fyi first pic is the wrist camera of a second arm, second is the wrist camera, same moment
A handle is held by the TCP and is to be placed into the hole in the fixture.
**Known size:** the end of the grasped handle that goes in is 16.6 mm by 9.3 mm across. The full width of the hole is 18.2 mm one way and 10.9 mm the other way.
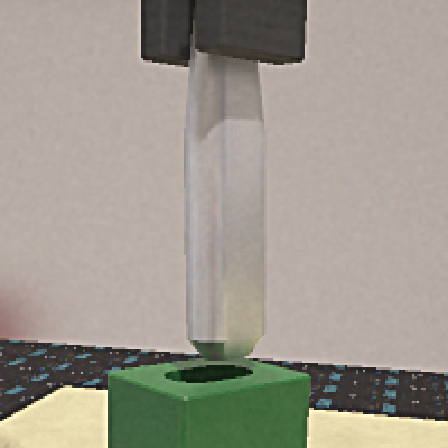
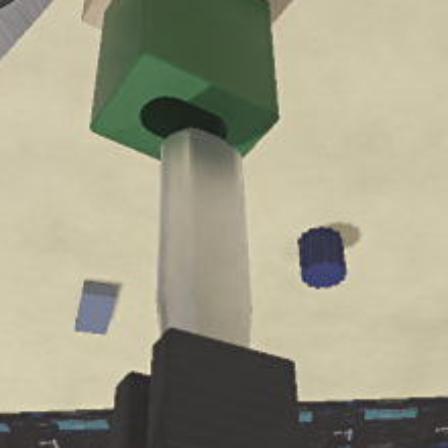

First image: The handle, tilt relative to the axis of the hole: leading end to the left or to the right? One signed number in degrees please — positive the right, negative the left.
+2

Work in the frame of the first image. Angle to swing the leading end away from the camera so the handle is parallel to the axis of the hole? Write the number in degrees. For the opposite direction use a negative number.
+1

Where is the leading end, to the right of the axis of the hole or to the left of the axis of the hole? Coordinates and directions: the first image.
Right

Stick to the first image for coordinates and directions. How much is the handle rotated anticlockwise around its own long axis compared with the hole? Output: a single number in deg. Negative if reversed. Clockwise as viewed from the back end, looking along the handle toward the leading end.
+3

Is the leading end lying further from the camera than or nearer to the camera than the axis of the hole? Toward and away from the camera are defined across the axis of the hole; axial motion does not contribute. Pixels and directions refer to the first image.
Further

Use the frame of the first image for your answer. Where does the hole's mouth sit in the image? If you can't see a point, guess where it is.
x=209, y=373

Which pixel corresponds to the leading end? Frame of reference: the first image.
x=226, y=356

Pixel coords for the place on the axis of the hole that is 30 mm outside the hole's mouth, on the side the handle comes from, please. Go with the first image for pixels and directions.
x=214, y=207

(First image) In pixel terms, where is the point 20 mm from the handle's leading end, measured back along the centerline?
x=225, y=248

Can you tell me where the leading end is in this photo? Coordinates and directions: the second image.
x=201, y=142

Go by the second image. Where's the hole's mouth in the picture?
x=183, y=124

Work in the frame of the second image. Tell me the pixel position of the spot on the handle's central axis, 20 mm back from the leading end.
x=203, y=217

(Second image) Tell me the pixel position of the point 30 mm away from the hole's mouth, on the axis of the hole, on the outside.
x=181, y=245

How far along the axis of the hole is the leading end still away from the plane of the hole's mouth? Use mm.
2.7 mm

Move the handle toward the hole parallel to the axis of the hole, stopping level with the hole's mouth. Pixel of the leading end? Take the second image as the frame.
x=201, y=132

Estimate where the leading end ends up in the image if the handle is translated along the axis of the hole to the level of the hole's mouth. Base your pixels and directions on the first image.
x=226, y=370

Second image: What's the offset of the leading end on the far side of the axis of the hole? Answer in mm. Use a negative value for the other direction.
+2.1
